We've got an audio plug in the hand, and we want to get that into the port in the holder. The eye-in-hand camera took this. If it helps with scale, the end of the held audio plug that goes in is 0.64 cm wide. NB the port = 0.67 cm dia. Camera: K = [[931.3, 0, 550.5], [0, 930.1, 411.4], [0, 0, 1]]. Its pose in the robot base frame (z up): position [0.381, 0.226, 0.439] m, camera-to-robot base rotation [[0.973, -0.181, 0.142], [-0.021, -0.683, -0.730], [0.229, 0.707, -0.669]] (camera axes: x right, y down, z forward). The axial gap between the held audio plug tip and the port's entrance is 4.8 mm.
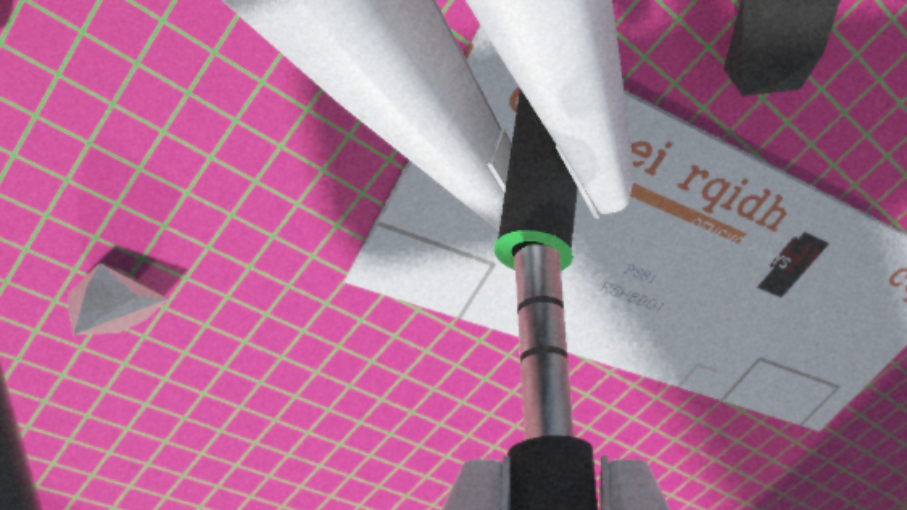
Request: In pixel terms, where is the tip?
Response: x=536, y=251
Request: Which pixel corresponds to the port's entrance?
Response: x=533, y=253
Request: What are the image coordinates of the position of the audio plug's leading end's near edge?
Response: x=538, y=243
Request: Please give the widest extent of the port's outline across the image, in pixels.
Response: 45 px
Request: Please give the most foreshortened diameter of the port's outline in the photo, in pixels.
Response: 24 px
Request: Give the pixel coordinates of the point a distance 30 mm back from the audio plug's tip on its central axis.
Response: x=550, y=451
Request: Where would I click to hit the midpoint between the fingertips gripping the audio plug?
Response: x=555, y=476
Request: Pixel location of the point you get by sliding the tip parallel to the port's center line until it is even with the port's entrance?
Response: x=540, y=223
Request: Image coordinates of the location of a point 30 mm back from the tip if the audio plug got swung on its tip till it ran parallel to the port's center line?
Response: x=511, y=451
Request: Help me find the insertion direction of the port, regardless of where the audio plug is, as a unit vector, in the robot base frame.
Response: [0.32, 0.34, -0.89]
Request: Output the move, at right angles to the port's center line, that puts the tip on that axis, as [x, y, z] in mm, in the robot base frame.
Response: [-0.6, -7.4, -3.0]
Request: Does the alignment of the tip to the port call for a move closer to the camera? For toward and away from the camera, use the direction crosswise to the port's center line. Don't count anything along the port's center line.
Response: no
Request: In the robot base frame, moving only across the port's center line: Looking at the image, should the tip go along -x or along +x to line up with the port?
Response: -x
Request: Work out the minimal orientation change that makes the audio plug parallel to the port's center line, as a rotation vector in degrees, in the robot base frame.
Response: [1, -9, -3]
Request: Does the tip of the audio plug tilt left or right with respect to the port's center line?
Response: left
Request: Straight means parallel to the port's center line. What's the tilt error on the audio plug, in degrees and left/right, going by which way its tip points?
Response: 9° left
